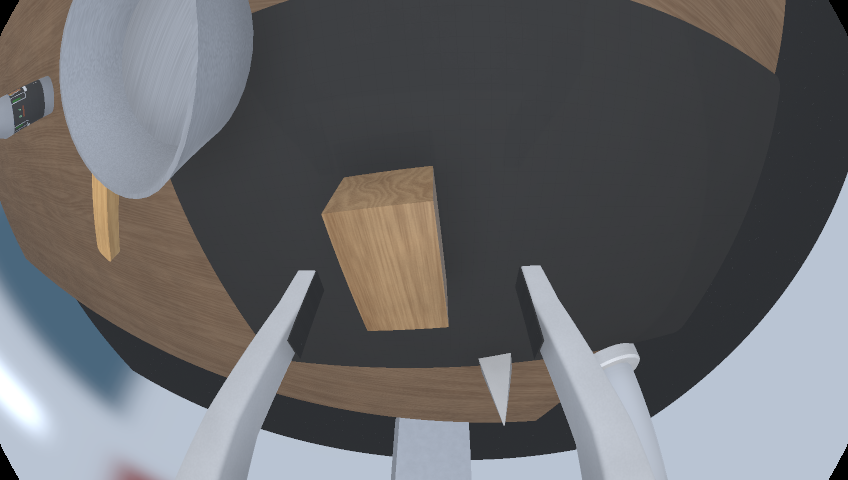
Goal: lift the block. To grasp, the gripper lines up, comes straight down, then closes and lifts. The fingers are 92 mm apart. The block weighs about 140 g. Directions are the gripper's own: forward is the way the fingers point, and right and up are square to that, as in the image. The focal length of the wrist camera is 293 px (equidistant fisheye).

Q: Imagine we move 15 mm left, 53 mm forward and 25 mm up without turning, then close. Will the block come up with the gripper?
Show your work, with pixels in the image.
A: Open fingertips: (315, 186) and (474, 178)
Their height above the table: 15 mm
Way in: clear.
The fingers overlap it by 30 mm from their tips.
Width at the pads: 55 mm
Once gripped, the pads press on it head-on.
Weight: about 140 g
Center of mass: (396, 255), 46 mm horizontally from the middle of where it's gripped
The pads can hold that.
Answer: Yes
